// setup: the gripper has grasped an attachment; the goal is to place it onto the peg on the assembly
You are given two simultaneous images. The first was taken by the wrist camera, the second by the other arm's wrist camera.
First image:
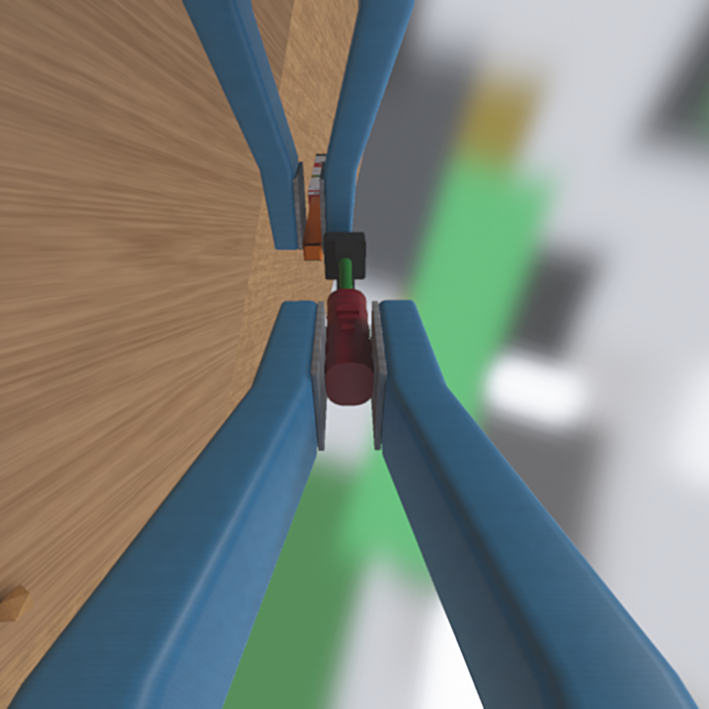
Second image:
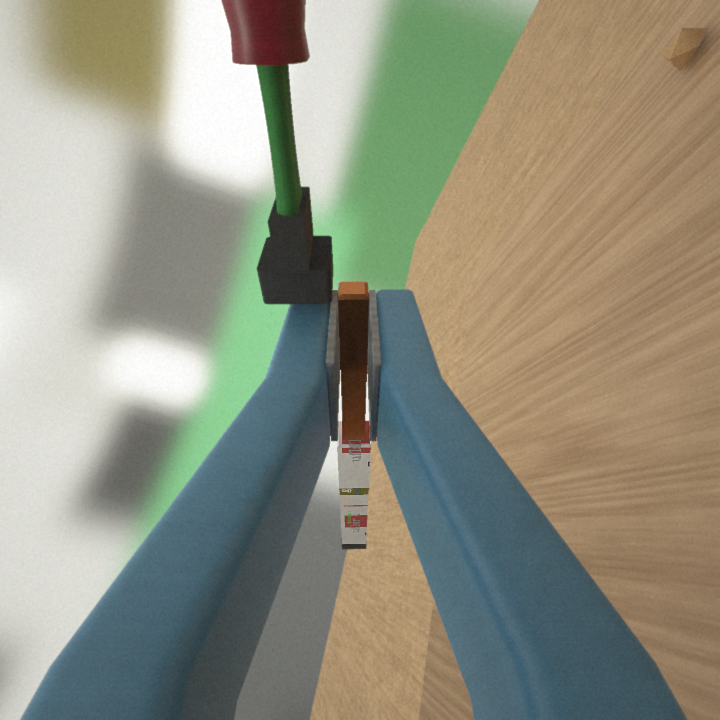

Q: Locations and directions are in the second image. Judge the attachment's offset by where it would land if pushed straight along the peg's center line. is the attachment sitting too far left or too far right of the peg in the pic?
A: too far left
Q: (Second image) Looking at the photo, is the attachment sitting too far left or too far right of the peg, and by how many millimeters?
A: Too far left, 11.9 mm
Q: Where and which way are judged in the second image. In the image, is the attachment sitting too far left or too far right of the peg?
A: Left
